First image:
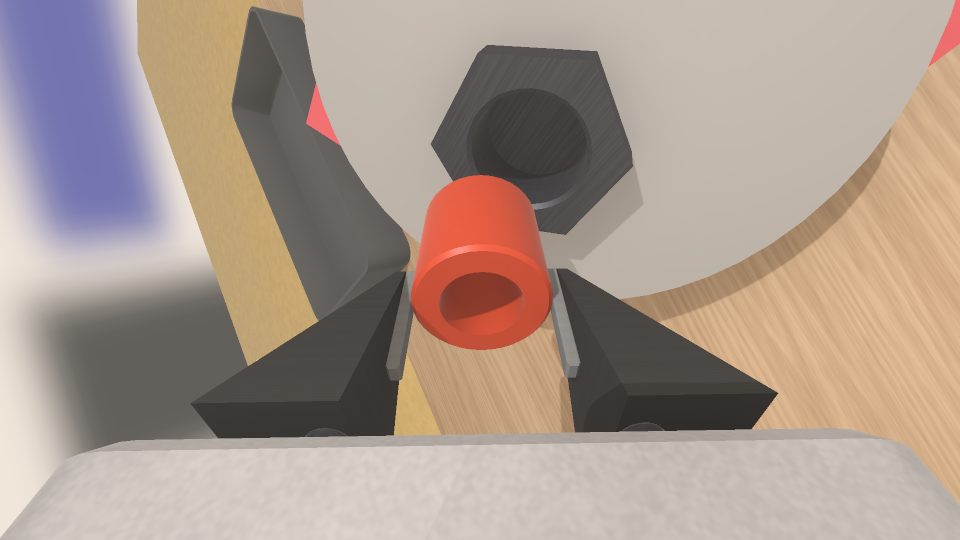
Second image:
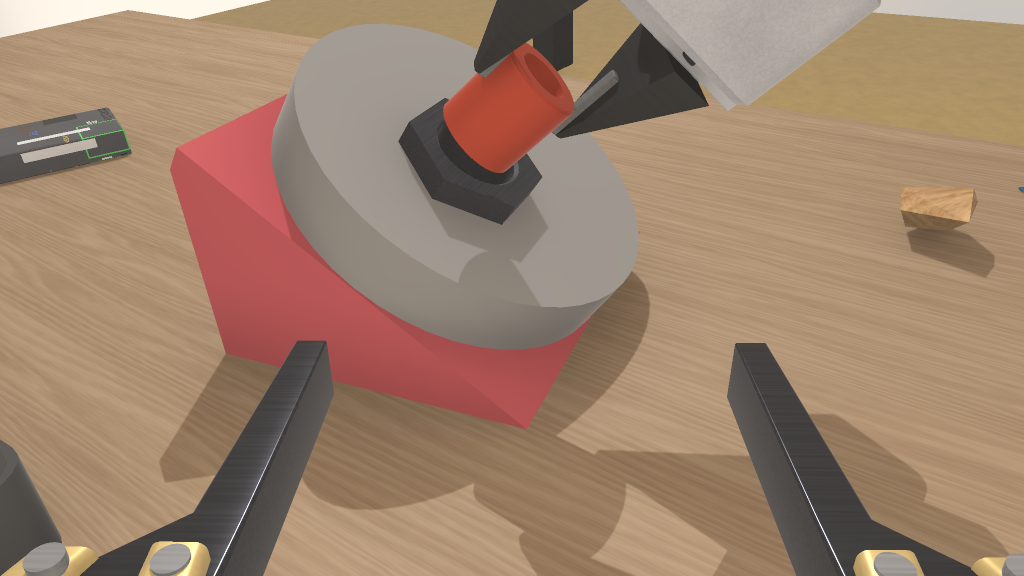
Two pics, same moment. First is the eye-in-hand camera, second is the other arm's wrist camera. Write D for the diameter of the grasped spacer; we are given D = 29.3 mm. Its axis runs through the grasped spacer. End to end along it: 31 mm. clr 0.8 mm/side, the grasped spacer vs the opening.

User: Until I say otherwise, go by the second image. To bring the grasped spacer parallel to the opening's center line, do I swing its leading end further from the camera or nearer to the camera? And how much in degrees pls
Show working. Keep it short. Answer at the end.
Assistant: If it were straight, the grasped spacer would be seen about 58° from end-on
It's seen about 66° from end-on
Its back end leans 66 - 58 = 8° further from the camera, so its leading end points nearer to the camera
Final answer: 8° further
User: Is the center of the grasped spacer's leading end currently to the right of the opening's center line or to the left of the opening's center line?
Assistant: left
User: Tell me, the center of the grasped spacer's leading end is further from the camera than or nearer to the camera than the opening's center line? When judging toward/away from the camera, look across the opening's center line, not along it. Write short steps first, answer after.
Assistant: The second image: leading end at (476, 136), opening at (478, 150)
The first image: leading end at (480, 226), opening at (526, 154)
Let g be the gap along the axis, d the offset away from the second image's camera, and s the offset to the right in the second image
s ≈ -3.0 mm
In the second image it looks 3.3 mm out along the axis: 0.84 g + 0.53 d = 3.3
In the first image it looks 21.3 mm out along the axis: 0.42 g - 0.9 d + 0.07 s = 21.3
Solving: g = 14.7 mm, d = -17.0 mm
Final answer: nearer
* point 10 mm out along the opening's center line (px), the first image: (520, 171)
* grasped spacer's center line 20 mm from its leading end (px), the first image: (481, 273)
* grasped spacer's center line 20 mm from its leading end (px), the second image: (520, 97)
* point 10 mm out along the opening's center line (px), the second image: (491, 129)
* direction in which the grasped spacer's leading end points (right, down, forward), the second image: [-0.70, 0.52, 0.48]
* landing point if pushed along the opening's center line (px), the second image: (456, 167)
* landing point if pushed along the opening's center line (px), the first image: (493, 199)
